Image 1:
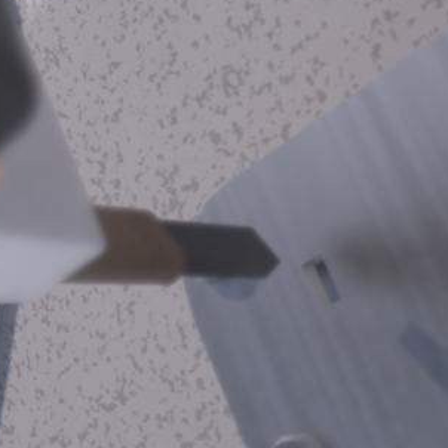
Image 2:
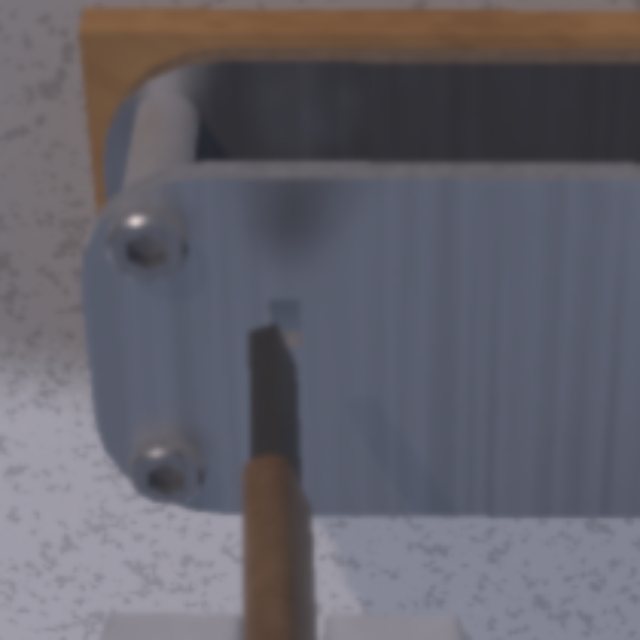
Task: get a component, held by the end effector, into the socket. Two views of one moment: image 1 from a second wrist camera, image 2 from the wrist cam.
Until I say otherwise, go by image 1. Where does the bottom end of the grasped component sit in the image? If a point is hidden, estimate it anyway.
(259, 252)

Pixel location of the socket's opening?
(321, 281)

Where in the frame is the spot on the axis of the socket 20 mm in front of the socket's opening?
(183, 287)

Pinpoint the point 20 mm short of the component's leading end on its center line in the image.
(121, 244)

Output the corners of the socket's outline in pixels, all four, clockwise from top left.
(301, 265), (320, 253), (341, 298), (321, 309)

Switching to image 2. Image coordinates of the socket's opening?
(285, 323)

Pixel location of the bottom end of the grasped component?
(273, 347)

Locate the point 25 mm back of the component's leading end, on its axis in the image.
(279, 591)

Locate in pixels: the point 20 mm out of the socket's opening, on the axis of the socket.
(270, 504)

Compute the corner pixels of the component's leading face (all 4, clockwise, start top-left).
(248, 329), (277, 321), (297, 365), (269, 373)

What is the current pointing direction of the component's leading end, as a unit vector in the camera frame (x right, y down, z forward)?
[-0.06, -0.62, 0.79]

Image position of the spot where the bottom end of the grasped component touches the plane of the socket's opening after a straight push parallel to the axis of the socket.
(278, 289)

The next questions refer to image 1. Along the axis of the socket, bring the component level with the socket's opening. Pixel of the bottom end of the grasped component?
(303, 252)

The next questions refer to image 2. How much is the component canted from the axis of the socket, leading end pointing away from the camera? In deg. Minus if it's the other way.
+1

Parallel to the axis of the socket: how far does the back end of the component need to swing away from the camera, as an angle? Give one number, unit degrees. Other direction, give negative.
+1

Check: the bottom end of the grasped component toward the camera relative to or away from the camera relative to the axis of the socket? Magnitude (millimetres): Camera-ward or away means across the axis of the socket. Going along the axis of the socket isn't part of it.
toward, 3.3 mm

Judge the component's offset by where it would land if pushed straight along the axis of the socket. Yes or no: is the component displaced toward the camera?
Yes

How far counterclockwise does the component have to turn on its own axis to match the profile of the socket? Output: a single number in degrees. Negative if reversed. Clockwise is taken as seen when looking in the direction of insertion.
-18

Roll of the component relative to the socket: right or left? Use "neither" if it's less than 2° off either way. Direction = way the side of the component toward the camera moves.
left

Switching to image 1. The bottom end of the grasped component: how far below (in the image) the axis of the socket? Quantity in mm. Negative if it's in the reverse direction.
-2.8

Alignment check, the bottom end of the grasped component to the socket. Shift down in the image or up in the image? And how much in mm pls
down, 2.8 mm
